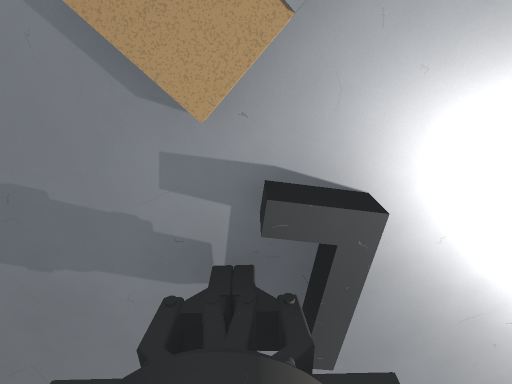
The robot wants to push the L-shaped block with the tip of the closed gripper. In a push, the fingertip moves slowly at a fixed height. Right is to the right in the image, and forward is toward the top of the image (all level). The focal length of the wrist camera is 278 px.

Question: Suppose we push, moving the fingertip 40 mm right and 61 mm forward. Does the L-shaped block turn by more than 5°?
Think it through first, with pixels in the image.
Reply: The push goes from (234, 285) to (337, 156).
In the image, it goes mostly up.
The center of mass is at (325, 267).
The push's line passes left of the center of mass.
Pushing up, left of the center of mass, turns it clockwise.
Answer: Yes

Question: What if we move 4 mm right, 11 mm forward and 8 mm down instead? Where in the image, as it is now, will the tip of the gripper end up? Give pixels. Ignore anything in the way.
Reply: (243, 254)
